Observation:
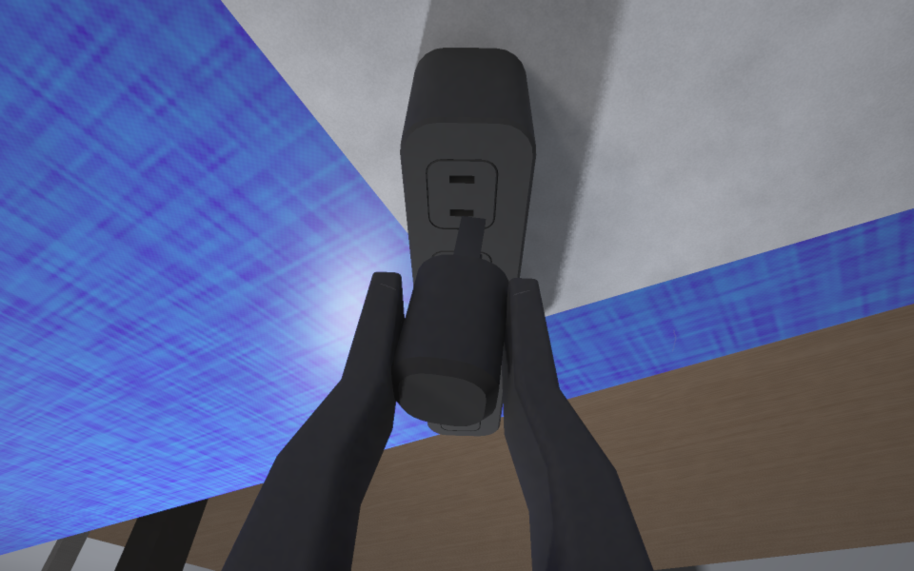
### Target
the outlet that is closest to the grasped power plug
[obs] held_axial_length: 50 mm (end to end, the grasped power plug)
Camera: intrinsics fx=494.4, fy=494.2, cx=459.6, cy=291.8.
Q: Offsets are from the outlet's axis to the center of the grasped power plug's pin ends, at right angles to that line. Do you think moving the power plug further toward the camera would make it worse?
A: Yes

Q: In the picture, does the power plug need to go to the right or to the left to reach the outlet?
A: It needs to go to the left.

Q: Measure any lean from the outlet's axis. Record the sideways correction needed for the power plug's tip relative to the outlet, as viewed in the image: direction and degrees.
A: Left, 6°

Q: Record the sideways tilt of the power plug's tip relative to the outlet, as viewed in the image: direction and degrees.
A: Right, 6°

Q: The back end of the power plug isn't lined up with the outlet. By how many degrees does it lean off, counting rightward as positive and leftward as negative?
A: -6°
